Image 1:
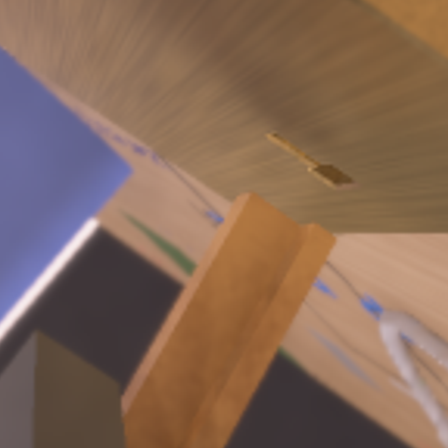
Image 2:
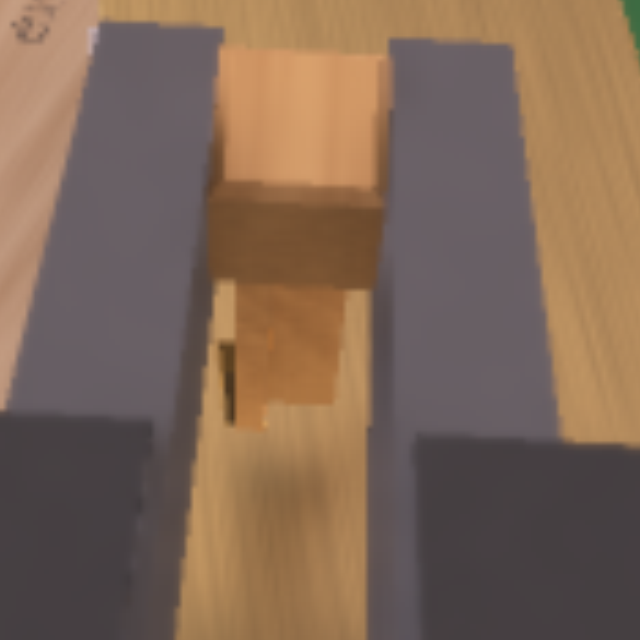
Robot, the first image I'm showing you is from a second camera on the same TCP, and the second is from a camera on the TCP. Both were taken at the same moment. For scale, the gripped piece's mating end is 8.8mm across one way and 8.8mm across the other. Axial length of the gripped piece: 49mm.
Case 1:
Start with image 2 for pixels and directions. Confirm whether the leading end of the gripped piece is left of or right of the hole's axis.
right

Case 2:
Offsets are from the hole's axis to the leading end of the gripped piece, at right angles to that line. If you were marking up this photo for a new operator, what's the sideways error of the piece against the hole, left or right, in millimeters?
Right, 1.3 mm

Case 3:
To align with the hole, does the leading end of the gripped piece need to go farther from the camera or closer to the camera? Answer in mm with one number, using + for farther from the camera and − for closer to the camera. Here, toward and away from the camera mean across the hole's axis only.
6.3

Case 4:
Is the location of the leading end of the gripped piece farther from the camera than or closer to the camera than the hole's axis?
closer

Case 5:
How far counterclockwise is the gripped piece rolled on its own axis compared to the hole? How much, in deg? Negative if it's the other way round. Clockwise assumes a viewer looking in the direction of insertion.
-9

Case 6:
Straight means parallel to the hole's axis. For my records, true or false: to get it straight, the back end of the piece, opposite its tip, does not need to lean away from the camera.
False

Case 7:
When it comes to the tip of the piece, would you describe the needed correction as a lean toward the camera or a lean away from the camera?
Toward

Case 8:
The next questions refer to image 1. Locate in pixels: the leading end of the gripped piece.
[280, 218]

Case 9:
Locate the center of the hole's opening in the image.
[309, 161]

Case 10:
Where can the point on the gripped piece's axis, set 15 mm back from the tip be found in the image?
[206, 349]

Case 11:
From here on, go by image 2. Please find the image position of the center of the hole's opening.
[272, 377]

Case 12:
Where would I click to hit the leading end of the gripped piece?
[286, 386]

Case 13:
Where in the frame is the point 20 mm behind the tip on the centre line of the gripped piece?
[291, 293]

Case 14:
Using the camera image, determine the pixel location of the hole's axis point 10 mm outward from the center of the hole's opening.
[275, 313]

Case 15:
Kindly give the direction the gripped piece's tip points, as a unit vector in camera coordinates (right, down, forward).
[-0.06, 0.49, 0.87]

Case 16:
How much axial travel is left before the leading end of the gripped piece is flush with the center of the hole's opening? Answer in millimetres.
7.4 mm

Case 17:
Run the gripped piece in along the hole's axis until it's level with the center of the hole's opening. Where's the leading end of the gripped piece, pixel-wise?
[283, 433]

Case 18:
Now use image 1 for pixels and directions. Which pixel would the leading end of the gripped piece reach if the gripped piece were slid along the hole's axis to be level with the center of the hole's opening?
[322, 155]

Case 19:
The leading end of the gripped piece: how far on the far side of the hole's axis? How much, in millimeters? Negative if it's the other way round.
-6.4

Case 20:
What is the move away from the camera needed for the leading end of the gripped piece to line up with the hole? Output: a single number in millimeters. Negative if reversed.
6.4
